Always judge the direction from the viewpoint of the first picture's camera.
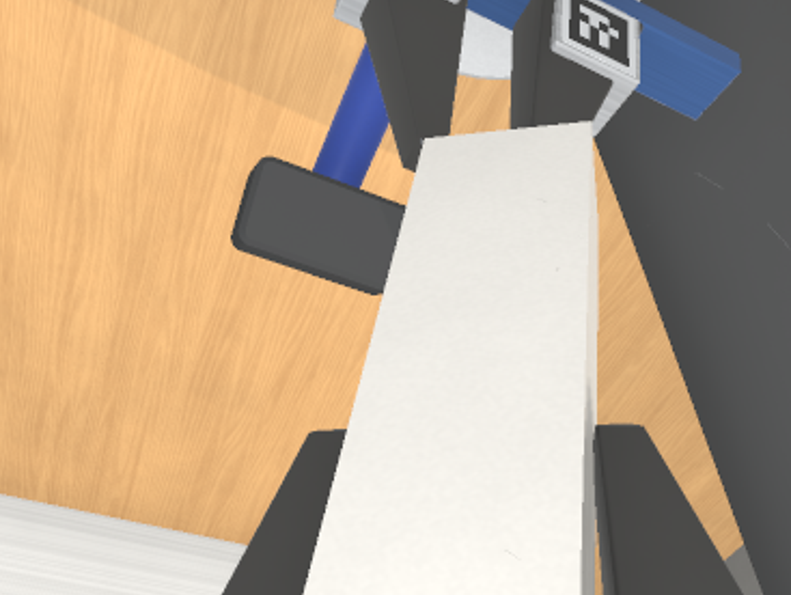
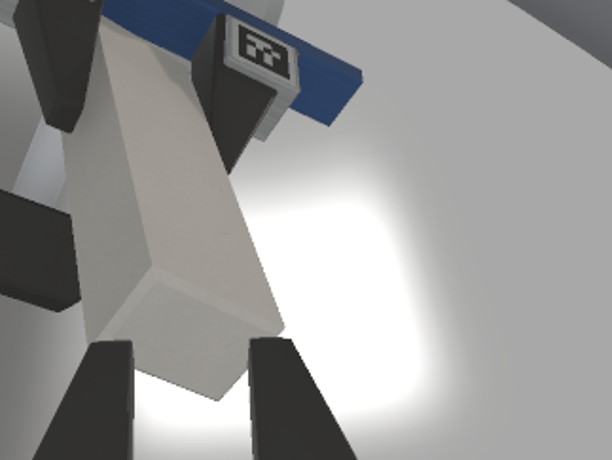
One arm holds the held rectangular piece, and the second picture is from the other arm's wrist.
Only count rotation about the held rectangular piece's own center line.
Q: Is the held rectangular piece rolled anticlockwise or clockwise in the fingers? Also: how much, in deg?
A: Anticlockwise, 8°
